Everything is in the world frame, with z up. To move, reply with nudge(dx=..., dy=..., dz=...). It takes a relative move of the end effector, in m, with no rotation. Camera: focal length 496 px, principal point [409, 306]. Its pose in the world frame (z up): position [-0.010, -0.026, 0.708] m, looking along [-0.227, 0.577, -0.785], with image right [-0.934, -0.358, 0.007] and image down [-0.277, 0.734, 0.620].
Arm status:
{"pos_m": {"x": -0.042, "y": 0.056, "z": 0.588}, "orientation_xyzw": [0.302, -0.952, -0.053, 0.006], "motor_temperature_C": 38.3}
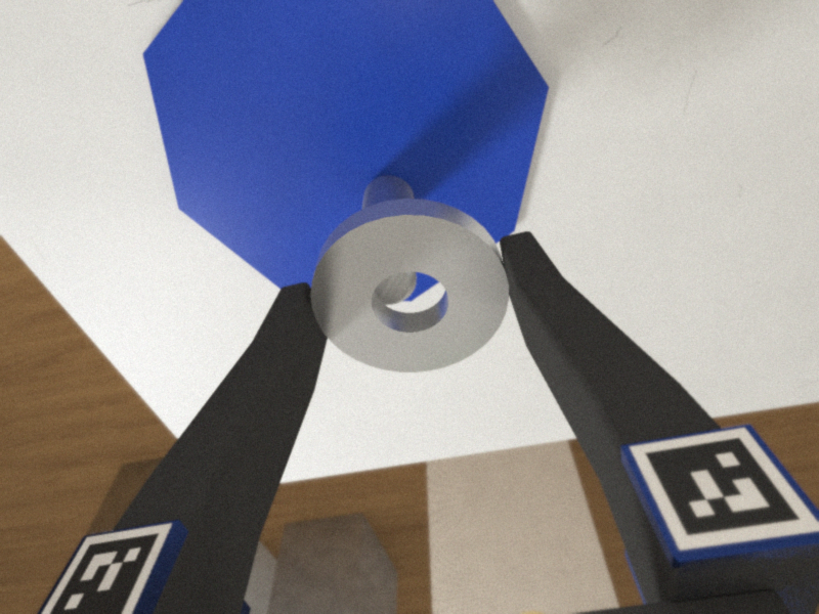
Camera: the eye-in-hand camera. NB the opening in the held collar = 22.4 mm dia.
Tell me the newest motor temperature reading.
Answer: 38.3 C
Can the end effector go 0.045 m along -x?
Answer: nudge(dx=-0.045, dy=0.000, dz=0.000)
